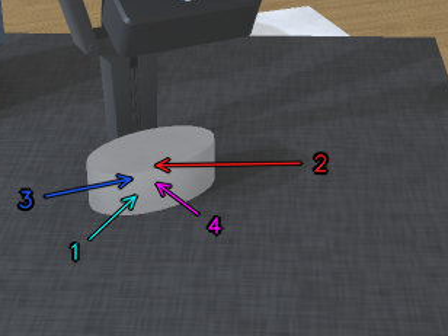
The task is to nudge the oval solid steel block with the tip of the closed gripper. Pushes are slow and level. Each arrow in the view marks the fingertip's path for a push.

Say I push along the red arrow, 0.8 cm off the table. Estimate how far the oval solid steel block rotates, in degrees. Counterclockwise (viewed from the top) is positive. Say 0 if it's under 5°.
33
